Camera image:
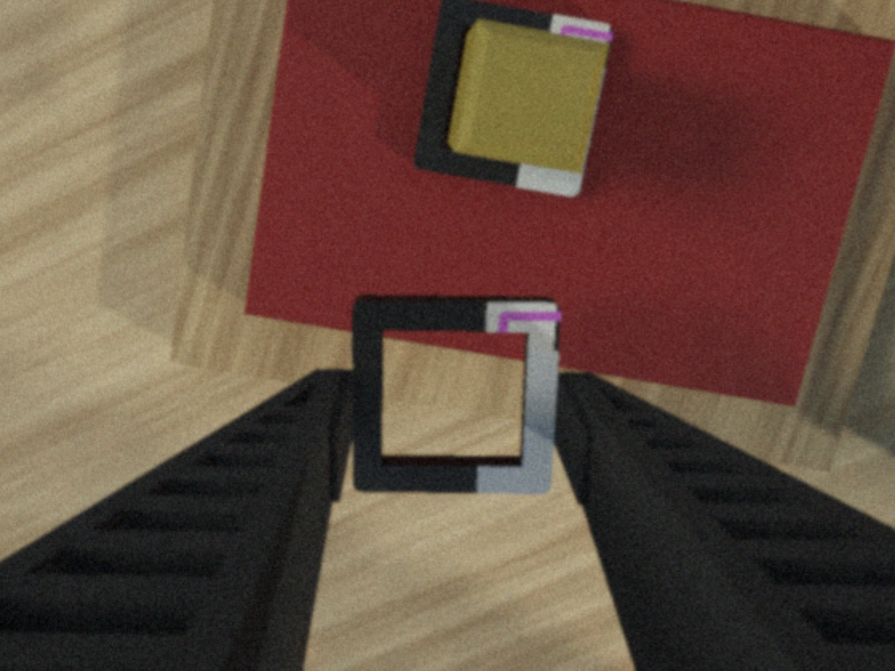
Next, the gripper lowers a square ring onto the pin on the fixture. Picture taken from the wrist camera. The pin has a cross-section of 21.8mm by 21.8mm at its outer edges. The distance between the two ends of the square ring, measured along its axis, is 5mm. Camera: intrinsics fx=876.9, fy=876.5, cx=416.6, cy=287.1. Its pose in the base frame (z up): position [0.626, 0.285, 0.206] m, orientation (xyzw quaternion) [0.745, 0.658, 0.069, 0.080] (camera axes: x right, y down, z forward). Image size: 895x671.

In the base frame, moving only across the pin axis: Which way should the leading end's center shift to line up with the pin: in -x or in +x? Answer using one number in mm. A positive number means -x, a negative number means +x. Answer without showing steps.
48

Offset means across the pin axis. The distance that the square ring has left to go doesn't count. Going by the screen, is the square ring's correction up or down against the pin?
The correction is up on the screen.

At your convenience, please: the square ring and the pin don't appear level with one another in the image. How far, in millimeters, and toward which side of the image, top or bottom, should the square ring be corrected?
Toward the top, 50 mm

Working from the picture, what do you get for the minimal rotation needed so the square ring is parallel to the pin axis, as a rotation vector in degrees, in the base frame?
[0, -2, 0]

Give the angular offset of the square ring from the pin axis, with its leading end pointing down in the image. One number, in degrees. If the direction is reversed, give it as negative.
-1.9

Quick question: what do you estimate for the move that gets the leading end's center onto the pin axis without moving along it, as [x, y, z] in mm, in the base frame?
[-48.2, 18.8, 0.0]

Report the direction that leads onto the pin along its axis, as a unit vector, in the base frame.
[0.00, 0.00, -1.00]

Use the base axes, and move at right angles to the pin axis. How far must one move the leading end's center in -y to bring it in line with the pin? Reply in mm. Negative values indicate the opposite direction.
-19

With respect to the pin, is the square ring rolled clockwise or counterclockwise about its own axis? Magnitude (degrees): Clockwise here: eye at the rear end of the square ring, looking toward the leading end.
counterclockwise, 9.1°

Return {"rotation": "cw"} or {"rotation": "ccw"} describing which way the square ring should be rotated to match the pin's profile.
{"rotation": "cw"}
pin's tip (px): (532, 98)
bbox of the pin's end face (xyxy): [469, 32, 597, 161]
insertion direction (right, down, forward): [0.00, -0.21, 0.98]
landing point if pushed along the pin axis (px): (452, 389)
